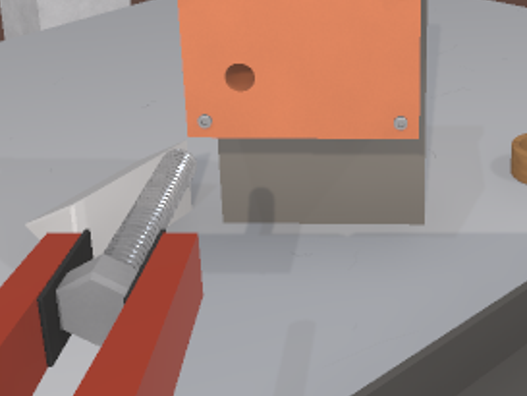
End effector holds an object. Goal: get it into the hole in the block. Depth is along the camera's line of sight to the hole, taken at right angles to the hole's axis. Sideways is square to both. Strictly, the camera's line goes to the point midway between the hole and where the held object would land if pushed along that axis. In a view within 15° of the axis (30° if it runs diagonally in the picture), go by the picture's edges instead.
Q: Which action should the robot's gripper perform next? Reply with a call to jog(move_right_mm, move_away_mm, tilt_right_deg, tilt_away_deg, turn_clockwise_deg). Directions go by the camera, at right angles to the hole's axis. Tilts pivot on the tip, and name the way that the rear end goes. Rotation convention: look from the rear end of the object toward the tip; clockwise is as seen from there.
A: jog(2.7, 4.1, 0, 0, 0)
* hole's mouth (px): (239, 77)
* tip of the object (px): (179, 164)
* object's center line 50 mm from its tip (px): (96, 310)
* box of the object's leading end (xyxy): [162, 148, 197, 179]
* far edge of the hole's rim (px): (233, 89)
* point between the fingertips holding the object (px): (129, 259)
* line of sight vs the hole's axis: 25°
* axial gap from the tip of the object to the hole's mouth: 62.5 mm
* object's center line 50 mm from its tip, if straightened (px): (96, 310)
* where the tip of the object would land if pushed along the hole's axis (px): (237, 61)
